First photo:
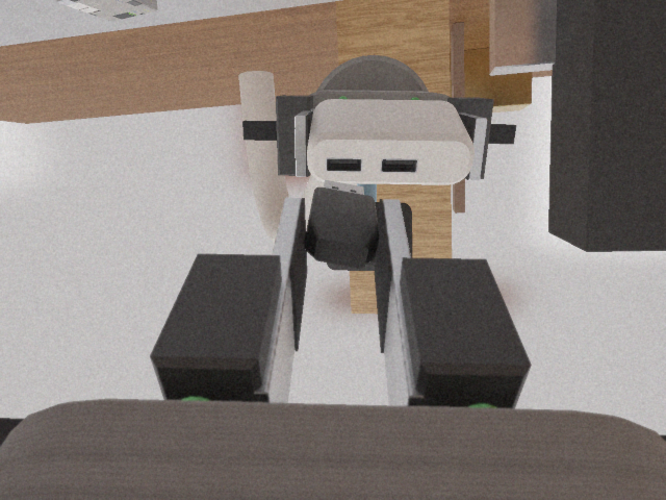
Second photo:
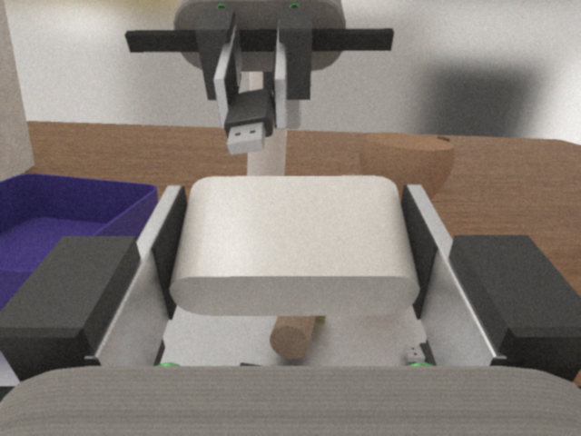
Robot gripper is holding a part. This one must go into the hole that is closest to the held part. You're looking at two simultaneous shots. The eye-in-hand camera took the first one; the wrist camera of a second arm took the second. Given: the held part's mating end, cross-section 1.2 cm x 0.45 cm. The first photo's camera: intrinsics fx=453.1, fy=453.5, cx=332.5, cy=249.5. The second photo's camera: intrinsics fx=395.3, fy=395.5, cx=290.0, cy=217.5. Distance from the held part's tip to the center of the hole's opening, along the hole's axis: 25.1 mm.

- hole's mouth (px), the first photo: [343, 165]
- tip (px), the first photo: [342, 190]
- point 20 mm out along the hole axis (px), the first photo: [343, 194]
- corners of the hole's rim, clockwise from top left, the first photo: [326, 158], [361, 159], [360, 171], [326, 170]
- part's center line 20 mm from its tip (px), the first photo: [342, 215]
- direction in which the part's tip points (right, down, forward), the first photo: [0.03, -0.46, 0.89]
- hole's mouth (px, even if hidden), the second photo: [237, 192]
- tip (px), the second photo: [245, 147]
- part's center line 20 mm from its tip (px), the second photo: [250, 120]
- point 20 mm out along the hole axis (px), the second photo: [243, 146]
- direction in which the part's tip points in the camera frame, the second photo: [0.00, 0.64, -0.76]
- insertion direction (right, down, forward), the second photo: [0.00, 0.78, -0.63]
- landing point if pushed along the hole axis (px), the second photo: [239, 203]
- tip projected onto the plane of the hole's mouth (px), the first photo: [343, 152]
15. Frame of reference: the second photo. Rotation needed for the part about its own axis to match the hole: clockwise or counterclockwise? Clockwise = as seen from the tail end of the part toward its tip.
counterclockwise
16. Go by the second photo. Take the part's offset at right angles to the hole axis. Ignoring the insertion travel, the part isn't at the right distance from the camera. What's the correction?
Bring it closer to the camera.
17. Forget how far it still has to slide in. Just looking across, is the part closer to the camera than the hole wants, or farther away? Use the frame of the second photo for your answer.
farther away
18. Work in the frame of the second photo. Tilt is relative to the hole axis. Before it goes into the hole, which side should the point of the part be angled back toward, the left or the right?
It should be angled back toward the right.
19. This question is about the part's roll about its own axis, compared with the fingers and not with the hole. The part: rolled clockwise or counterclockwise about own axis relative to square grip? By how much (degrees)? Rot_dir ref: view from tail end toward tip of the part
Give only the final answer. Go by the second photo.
10 deg clockwise
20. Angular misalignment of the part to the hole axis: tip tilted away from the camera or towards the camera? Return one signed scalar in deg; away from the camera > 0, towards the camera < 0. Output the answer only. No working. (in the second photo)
-11
